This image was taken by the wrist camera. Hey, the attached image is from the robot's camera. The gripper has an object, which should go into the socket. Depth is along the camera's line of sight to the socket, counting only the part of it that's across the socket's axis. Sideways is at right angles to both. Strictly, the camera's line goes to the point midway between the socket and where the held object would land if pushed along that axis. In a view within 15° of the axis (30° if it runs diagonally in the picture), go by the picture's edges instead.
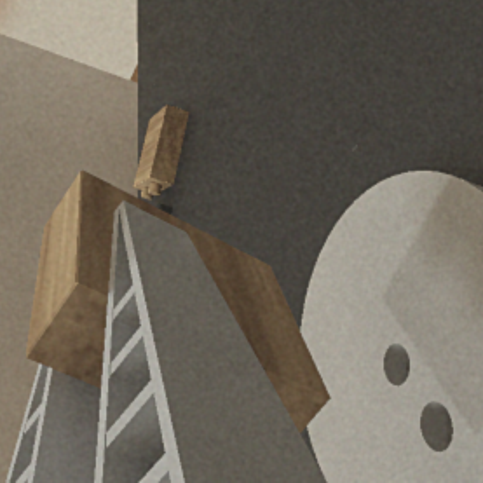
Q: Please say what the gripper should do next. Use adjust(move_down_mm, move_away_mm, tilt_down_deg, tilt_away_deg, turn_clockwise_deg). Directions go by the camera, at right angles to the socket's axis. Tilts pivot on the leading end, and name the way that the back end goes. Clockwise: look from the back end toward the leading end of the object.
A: adjust(-0.3, -4.0, 8, 7, -1)

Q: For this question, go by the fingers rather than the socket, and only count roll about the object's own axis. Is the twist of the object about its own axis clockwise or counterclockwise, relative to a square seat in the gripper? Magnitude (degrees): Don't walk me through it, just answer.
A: counterclockwise, 3.9°

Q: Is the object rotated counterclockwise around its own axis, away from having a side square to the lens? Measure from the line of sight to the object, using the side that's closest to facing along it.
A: no
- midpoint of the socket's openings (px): (414, 393)
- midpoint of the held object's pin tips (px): (298, 362)
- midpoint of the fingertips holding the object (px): (123, 259)
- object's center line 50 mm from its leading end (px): (107, 273)
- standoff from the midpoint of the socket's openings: 28 mm
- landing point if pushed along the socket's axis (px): (402, 391)
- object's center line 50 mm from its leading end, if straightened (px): (88, 304)
